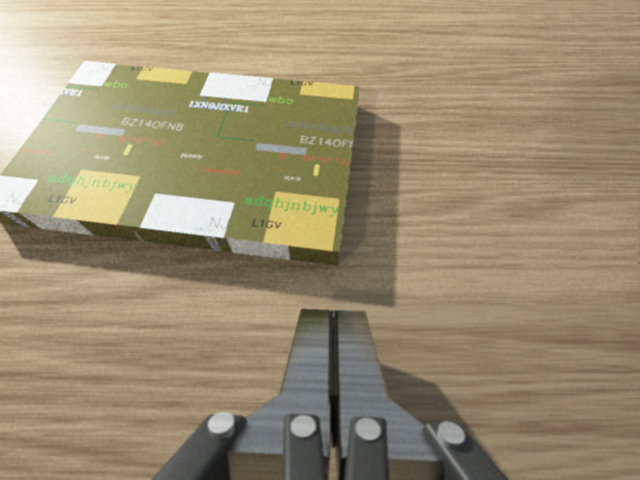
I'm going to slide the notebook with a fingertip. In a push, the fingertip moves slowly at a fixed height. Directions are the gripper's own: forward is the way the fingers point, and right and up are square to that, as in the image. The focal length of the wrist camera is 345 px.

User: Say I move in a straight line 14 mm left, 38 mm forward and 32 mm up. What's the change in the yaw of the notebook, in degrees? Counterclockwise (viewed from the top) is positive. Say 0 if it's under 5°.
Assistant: 14

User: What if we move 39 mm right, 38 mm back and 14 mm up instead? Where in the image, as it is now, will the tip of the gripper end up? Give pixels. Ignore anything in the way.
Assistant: (539, 401)
